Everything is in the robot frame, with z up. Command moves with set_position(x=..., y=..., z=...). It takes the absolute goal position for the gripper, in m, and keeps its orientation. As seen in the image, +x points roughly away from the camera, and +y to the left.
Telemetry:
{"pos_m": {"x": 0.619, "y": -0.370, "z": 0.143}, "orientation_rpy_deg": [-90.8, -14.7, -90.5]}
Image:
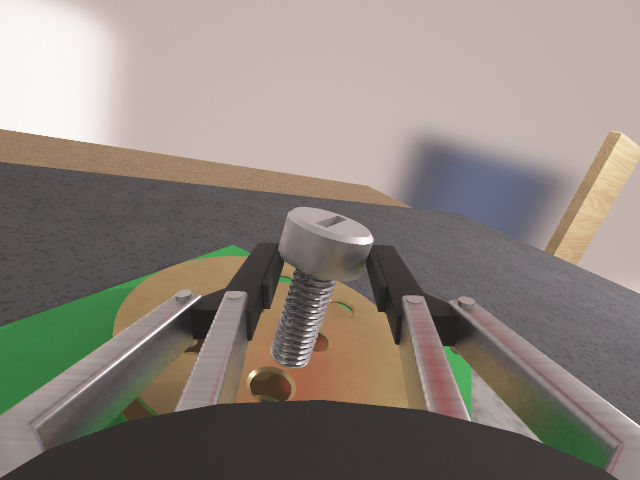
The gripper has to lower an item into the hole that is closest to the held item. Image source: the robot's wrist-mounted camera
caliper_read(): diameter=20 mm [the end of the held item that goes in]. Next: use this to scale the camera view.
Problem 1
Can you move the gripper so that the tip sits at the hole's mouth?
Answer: set_position(x=0.618, y=-0.366, z=0.124)
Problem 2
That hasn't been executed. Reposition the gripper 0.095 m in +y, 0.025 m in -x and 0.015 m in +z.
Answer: set_position(x=0.594, y=-0.275, z=0.158)
